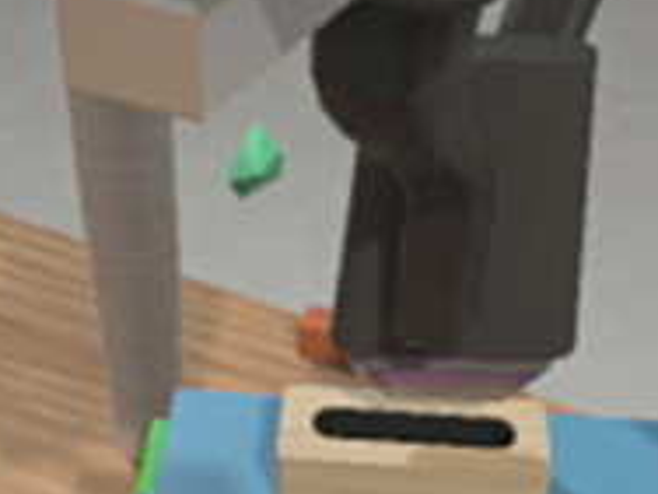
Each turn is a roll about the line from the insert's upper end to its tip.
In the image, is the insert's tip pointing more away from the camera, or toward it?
away

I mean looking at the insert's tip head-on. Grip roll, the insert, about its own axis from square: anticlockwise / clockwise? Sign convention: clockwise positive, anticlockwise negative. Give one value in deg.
25

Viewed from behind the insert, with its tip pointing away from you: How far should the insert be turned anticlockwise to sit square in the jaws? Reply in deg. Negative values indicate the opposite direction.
-25
